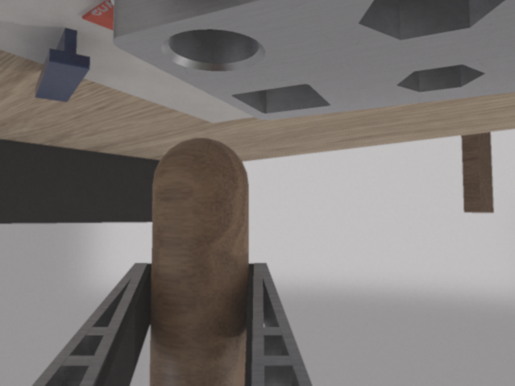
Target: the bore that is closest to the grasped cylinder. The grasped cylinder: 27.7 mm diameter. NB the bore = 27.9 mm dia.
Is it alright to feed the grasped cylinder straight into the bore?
Not yet. Move the grasped cylinder 0.0034 m right and 0.0043 m away from the camera. Then slide it straight in.
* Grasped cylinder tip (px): (202, 139)
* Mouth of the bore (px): (214, 52)
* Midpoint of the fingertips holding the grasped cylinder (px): (202, 282)
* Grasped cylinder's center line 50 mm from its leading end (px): (200, 312)
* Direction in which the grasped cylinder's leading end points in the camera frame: [0.00, -1.00, 0.07]
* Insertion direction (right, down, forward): [0.00, -1.00, 0.07]
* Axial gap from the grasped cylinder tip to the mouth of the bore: 0.0281 m
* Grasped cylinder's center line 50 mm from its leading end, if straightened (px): (200, 312)
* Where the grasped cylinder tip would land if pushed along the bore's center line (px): (203, 46)
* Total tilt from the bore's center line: 0°
